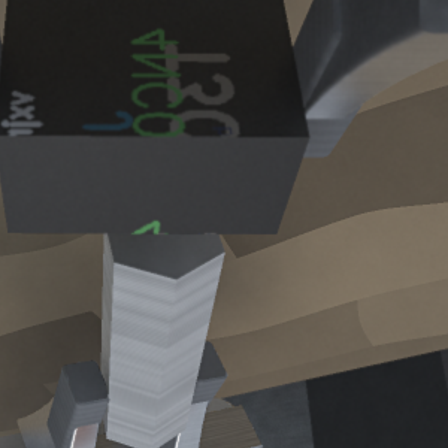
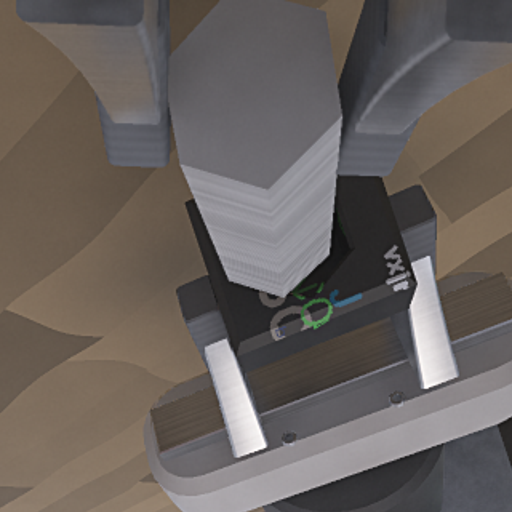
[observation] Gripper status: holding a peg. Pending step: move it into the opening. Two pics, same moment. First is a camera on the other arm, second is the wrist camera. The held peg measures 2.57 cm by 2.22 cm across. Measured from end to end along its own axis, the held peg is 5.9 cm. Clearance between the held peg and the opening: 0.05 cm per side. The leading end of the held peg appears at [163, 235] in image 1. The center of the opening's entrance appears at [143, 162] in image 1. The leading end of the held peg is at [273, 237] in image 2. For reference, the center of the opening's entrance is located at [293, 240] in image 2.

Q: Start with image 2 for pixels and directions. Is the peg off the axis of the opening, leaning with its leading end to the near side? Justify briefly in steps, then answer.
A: If it were straight, the peg would be seen about 23° from end-on
It's seen about 18° from end-on
Its tail end leans 23 - 18 = 5° to the near side, so its leading end points to the far side
Answer: No
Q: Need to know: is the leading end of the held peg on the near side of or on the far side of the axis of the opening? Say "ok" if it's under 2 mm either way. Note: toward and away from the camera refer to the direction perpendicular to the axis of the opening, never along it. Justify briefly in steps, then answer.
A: Image 2: leading end at [273, 237], opening at [293, 240]
Image 1: leading end at [163, 235], opening at [143, 162]
Let g be the gap along the axis, d the offset away from image 2's camera, and s the offset to the right in image 2
s ≈ -4.3 mm
In image 2 it looks 1.5 mm out along the axis: 0.39 g + 0.92 d + 0.03 s = 1.5
In image 1 it looks 12.7 mm out along the axis: 0.79 g - 0.59 d + 0.15 s = 12.7
Solving: g = 13.8 mm, d = -4.1 mm
Answer: Near side
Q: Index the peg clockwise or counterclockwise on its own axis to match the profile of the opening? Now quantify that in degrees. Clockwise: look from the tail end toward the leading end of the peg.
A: 8° counterclockwise
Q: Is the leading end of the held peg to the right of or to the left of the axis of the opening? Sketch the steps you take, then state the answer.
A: Leading end at [273, 237], opening at [293, 240]
Gap along the axis ≈ 13.8 mm
Pushed straight in, it lands at [277, 262]
Its miss has a component of 18.8 px left
Scale that way ≈ 4.31 px/mm
Offset = 18.8 / 4.31 = 4.4 mm
Answer: Left
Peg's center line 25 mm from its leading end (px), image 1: [152, 327]
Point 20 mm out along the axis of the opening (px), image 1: [136, 246]
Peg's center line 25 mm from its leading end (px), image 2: [266, 191]
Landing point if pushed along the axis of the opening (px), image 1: [171, 175]
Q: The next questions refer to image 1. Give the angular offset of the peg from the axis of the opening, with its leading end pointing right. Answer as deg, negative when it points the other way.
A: -1
